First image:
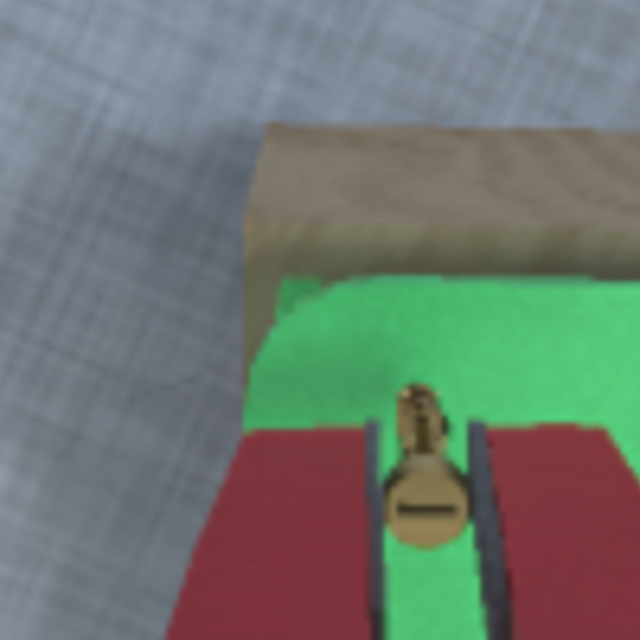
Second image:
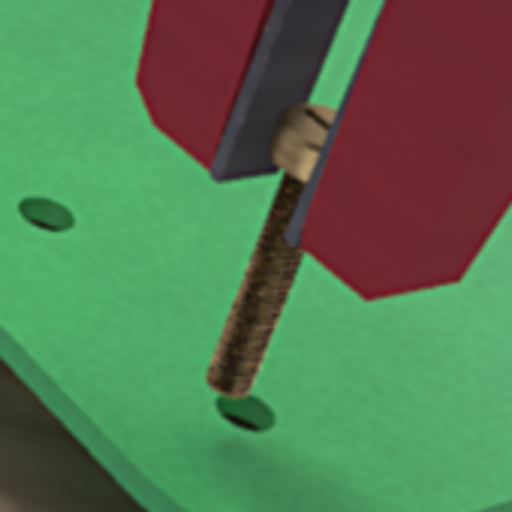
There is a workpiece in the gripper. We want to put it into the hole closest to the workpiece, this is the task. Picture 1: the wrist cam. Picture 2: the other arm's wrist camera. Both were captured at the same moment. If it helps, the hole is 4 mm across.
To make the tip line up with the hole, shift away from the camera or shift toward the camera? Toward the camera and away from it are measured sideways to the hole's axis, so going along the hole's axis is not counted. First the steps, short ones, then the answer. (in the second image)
The second image: tip at (227, 385), hole at (245, 411)
The first image: tip at (417, 401), hole at (423, 431)
Let g be the gap along the axis, d the offset away from the second image's camera, and s the offset to the right in the second image
s ≈ -1.7 mm
In the second image it looks 1.0 mm out along the axis: 0.83 g + 0.55 d = 1.0
In the first image it looks -0.4 mm across the axis (right is positive): 0.57 d - 0.82 s = -0.4
Solving: g = 3.3 mm, d = -3.1 mm
=> Away

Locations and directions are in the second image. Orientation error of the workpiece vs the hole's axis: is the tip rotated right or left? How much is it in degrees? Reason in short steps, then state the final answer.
Tip at (227, 385)
10 mm back along its center line: (280, 249)
If it were straight, that would be at (283, 252)
The difference has a component of 4.5 px left
At about 17.14 px/mm, that's 4.5 / 17.14 = 0.3 mm
Its back end leans asin(0.3 / 10) = 2° that way, so its tip points right
=> 2° right

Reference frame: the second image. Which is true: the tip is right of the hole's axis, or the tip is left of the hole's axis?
Left
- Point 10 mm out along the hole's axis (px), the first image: (423, 487)
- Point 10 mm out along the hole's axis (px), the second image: (301, 283)
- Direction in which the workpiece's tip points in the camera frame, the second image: [-0.25, 0.76, 0.60]
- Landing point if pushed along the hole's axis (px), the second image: (209, 426)
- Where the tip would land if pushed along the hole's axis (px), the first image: (417, 384)
